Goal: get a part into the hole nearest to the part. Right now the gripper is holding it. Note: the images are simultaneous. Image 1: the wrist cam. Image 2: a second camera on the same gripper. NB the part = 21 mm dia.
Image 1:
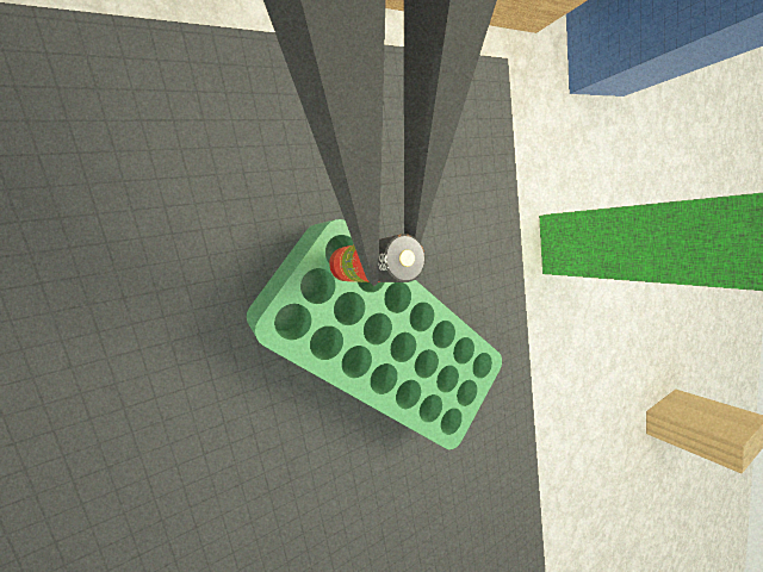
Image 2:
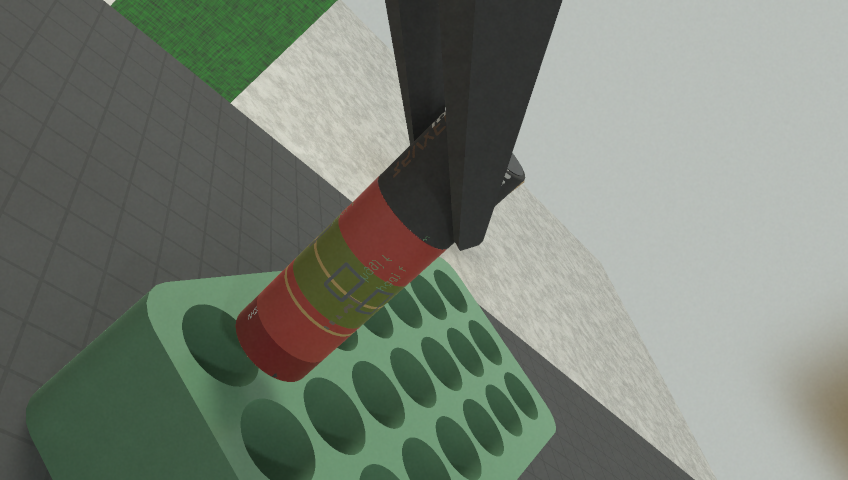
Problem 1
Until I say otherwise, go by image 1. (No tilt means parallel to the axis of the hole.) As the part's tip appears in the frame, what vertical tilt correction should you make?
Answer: Tip tilted up

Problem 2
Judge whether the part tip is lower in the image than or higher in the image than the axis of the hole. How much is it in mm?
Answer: 7.4 mm lower

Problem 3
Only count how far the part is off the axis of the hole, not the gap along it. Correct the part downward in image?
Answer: No

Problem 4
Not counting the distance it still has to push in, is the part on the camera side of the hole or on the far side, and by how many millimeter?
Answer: On the camera side, 1.1 mm.

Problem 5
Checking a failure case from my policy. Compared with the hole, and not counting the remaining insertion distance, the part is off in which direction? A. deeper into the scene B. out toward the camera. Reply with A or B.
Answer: B
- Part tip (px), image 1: (345, 264)
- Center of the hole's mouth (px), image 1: (342, 252)
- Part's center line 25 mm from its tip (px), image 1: (362, 262)
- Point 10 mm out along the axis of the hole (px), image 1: (348, 252)
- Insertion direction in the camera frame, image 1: [-0.47, -0.10, 0.88]
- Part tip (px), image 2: (272, 344)
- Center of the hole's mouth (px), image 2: (222, 344)
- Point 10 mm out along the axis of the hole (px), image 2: (251, 321)
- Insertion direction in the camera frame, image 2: [-0.75, 0.58, 0.31]
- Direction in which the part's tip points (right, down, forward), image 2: [-0.69, 0.63, 0.34]
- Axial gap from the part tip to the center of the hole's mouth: 9.5 mm
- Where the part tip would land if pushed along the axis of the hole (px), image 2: (244, 366)
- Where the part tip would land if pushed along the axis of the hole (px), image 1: (339, 263)

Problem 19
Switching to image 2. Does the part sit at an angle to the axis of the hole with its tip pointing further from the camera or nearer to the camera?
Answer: Further

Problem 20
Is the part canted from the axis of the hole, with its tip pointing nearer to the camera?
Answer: No
